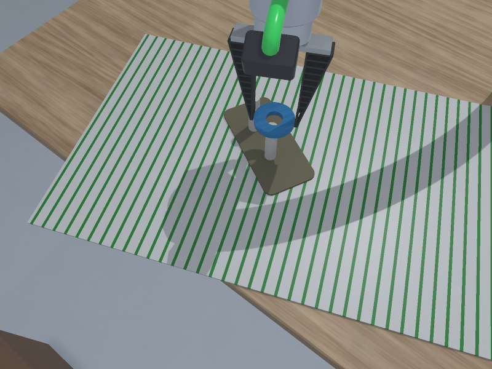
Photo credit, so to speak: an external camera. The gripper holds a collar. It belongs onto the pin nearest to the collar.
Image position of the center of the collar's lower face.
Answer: [274, 121]
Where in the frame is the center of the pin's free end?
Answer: [272, 127]
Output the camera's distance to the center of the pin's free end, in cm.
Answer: 48.1 cm
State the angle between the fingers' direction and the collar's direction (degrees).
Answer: 7
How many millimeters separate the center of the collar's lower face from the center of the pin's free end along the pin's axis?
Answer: 0 mm
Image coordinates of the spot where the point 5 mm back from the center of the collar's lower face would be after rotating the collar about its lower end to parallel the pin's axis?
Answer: [274, 119]
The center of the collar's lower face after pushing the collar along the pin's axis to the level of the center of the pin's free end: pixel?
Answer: [274, 122]
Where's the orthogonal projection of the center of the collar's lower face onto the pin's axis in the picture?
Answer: [272, 127]
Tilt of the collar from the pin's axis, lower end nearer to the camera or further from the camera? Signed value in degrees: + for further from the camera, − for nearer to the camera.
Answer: 0
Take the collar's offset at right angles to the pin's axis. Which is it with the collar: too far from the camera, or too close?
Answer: Too far from the camera, 8 mm.
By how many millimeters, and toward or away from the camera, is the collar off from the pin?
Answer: 8 mm away from the camera.
